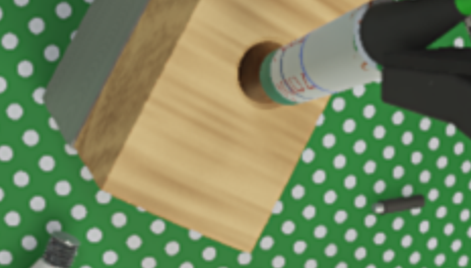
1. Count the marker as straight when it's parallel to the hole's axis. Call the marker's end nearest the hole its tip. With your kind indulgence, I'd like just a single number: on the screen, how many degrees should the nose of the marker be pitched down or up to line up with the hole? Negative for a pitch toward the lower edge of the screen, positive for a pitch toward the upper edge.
+14°
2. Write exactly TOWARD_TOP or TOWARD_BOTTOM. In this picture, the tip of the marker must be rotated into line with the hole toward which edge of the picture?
TOWARD_TOP
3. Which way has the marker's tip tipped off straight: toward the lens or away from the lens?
Away from the lens, by 7°.
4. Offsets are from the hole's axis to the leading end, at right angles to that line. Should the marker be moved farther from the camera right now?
Yes
